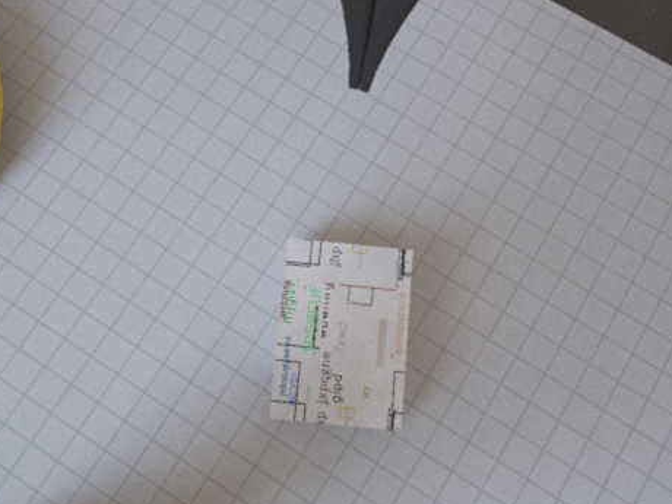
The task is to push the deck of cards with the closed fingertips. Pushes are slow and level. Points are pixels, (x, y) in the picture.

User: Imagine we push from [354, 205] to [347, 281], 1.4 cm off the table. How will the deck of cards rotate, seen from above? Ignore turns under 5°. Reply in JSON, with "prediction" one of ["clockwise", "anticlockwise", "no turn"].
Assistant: {"prediction": "no turn"}
